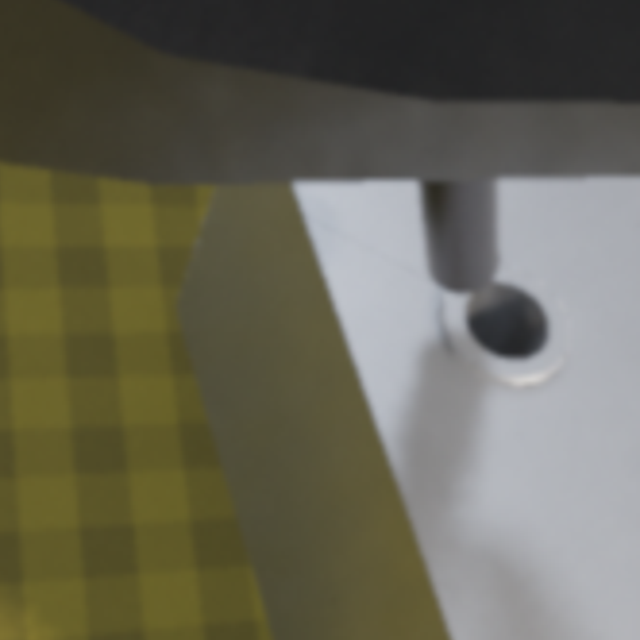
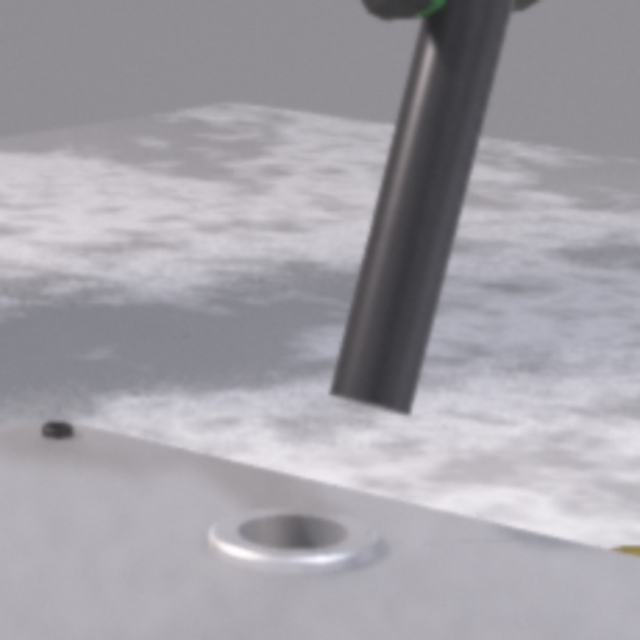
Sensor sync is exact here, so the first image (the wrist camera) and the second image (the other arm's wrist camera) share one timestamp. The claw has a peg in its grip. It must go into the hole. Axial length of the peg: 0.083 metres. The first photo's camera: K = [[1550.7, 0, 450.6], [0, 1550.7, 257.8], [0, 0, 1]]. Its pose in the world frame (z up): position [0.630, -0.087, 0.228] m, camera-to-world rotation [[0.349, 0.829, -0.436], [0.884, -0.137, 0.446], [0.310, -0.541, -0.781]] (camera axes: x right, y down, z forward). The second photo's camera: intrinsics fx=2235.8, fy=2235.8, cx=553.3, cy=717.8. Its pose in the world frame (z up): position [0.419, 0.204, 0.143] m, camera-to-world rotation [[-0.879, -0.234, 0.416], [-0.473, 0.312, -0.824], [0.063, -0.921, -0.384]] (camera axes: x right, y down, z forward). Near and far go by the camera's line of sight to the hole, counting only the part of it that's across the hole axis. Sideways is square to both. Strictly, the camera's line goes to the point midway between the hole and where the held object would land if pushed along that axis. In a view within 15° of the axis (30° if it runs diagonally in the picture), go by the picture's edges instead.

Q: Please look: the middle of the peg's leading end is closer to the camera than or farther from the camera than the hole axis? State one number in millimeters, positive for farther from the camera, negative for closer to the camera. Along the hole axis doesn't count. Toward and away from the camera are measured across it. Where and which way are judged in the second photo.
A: 7

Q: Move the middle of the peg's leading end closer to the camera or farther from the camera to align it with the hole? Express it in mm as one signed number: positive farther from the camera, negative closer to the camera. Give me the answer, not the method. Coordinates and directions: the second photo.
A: -7

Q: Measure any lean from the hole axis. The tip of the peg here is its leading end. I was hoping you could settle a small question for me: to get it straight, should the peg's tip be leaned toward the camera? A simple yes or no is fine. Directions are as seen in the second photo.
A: No
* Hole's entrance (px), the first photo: (507, 320)
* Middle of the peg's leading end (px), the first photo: (462, 261)
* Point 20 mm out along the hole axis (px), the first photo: (562, 237)
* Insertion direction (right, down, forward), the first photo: [-0.31, 0.54, 0.78]
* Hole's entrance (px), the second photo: (293, 532)
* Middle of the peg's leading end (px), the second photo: (369, 405)
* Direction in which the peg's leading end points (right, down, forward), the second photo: [-0.25, 0.97, 0.07]
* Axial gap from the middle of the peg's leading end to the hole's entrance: 13 mm
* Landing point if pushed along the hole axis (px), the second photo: (366, 515)
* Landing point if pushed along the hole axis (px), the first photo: (432, 313)
